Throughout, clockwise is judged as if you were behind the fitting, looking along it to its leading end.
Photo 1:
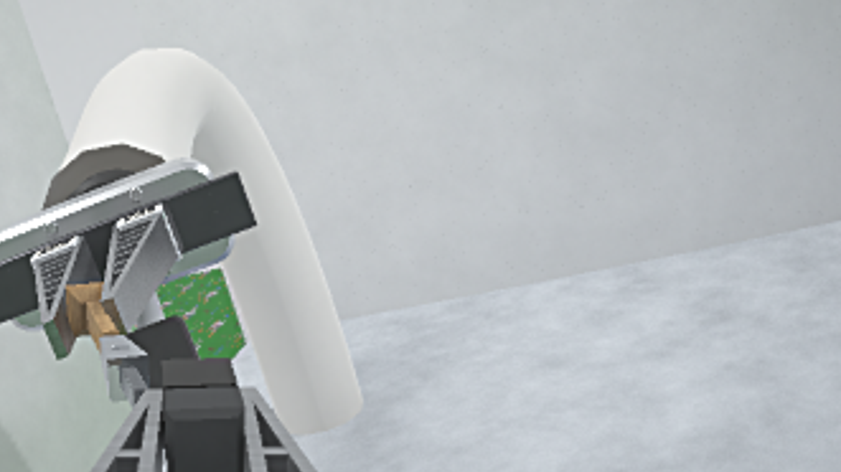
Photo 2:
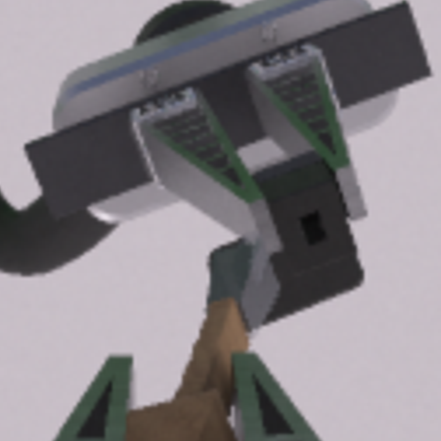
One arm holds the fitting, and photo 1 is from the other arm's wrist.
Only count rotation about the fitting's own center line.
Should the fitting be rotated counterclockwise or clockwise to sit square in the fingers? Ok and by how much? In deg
clockwise, 19°
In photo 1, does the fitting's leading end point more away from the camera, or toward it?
toward
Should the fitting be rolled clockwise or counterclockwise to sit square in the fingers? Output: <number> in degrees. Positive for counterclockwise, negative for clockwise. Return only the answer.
-19
